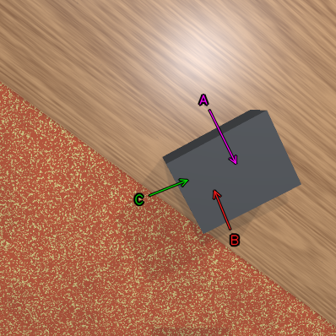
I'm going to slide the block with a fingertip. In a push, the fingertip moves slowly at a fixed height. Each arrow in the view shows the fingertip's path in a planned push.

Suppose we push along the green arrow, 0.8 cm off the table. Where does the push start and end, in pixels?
From (149, 195) to (187, 180)

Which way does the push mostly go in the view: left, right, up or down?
right

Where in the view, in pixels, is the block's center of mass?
(227, 169)

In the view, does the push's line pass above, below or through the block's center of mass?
Through it

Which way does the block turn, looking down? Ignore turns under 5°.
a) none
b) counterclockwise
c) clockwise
a
